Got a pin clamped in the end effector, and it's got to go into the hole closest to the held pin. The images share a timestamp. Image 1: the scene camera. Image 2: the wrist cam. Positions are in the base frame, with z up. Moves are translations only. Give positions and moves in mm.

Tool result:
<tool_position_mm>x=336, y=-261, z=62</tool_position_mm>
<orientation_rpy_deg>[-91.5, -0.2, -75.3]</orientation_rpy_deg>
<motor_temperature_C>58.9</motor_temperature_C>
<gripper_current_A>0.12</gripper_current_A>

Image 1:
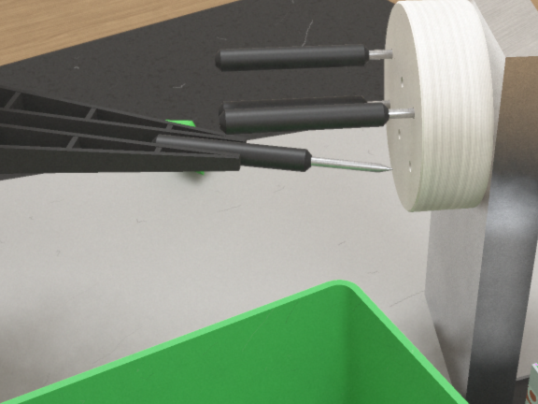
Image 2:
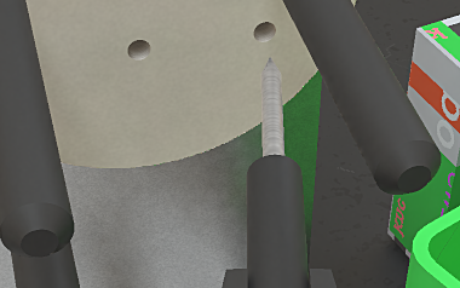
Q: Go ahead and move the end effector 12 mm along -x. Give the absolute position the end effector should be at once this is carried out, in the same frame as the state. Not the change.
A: x=324, y=-261, z=62
